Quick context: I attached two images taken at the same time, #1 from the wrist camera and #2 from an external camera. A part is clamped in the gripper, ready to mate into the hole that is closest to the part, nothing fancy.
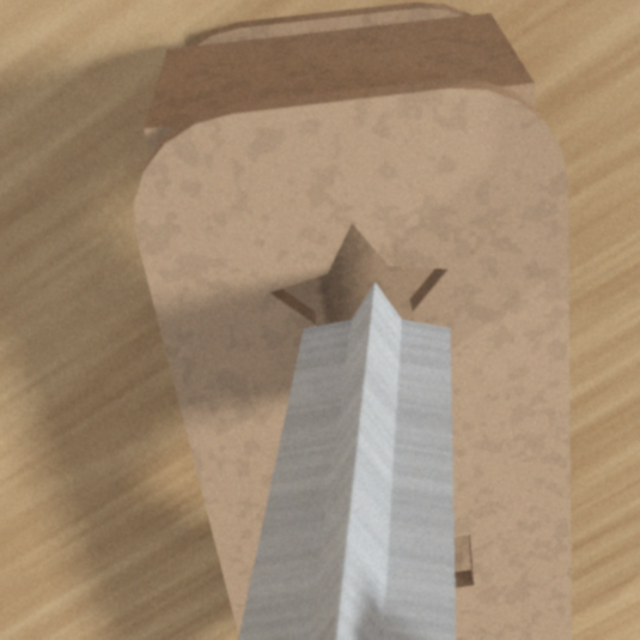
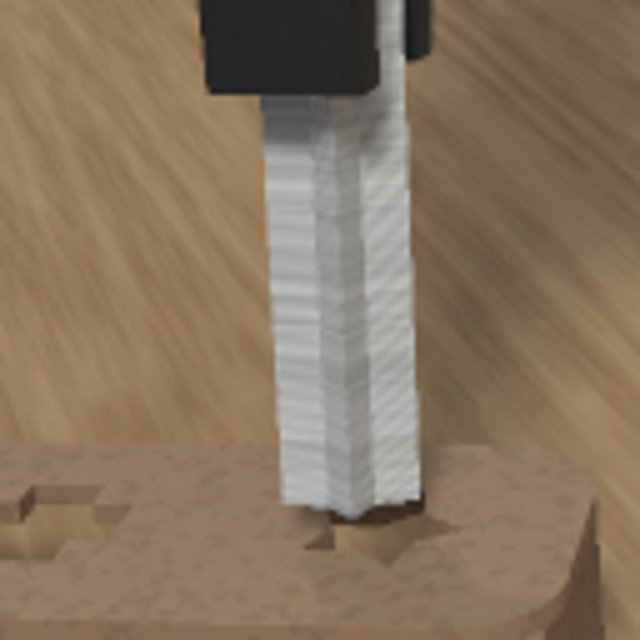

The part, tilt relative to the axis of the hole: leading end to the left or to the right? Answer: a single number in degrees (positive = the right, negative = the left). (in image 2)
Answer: -3
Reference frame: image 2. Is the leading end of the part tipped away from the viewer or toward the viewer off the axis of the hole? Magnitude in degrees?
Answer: toward, 7°
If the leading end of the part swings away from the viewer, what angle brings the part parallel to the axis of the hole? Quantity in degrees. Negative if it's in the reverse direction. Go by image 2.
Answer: 7
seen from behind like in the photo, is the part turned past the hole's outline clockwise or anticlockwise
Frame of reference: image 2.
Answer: clockwise
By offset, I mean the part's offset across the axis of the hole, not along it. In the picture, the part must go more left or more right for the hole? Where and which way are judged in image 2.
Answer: More right
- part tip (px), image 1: (377, 348)
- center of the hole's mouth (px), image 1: (362, 305)
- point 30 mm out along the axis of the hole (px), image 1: (380, 439)
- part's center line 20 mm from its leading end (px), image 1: (369, 439)
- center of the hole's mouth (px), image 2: (380, 527)
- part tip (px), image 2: (351, 495)
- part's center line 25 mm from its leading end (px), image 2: (343, 332)
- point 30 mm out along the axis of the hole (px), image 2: (361, 342)
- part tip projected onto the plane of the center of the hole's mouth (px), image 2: (355, 531)
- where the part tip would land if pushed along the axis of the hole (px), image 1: (374, 325)
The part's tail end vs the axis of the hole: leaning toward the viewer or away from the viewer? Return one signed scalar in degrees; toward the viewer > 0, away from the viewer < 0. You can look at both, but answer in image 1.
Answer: 1
